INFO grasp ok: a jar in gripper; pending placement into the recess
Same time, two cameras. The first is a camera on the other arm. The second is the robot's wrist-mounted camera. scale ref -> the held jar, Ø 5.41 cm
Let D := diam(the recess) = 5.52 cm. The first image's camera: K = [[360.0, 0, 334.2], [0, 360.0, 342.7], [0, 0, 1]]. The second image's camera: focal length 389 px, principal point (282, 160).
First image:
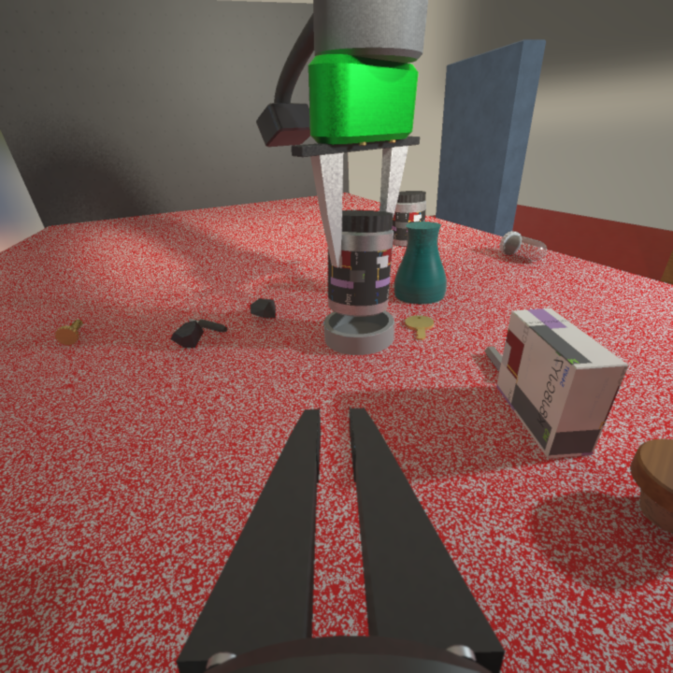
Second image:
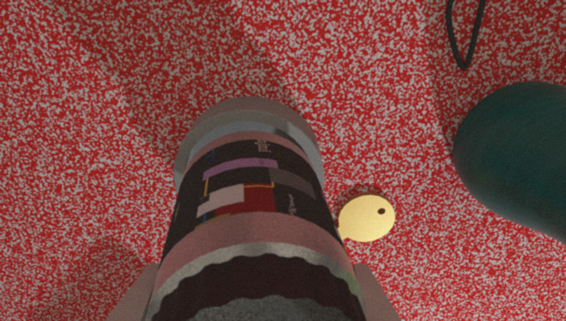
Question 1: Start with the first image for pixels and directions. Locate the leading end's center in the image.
(357, 306)
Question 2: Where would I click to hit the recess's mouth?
(358, 320)
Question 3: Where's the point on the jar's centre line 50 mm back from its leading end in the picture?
(359, 250)
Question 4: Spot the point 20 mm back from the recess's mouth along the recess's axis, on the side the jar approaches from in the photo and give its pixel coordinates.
(357, 299)
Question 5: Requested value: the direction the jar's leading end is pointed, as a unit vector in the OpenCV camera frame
[-0.01, 0.91, 0.42]
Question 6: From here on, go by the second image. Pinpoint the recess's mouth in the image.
(249, 181)
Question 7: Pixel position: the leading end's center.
(250, 192)
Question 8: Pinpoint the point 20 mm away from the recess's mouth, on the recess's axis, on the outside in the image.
(245, 207)
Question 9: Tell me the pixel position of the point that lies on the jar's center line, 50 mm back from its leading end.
(255, 282)
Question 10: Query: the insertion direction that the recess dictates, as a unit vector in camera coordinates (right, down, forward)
[0.00, -0.44, 0.90]
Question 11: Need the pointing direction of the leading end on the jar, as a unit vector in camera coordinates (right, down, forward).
[-0.11, -0.44, 0.89]
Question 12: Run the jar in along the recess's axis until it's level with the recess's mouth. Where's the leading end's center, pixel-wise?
(252, 177)
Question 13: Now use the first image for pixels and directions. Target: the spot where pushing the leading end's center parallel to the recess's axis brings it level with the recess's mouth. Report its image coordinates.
(357, 318)
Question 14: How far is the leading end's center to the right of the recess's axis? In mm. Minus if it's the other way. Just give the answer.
-0.6
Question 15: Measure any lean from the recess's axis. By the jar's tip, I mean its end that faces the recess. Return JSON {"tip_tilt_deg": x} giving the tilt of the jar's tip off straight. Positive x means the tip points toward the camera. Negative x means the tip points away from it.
{"tip_tilt_deg": 5}
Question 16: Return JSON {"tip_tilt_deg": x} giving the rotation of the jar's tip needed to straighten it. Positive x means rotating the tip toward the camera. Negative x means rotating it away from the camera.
{"tip_tilt_deg": -5}
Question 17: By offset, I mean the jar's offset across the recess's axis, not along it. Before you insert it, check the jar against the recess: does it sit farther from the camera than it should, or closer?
Farther
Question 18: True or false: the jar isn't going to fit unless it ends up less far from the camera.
True
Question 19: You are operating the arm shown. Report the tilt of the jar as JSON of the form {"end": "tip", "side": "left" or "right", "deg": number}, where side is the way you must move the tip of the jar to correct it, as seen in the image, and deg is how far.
{"end": "tip", "side": "right", "deg": 4}
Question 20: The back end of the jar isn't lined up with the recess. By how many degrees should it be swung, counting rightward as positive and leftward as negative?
-4°
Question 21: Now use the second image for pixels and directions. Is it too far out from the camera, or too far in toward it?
Too far in toward the camera, 2.4 mm.
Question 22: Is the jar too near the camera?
Yes
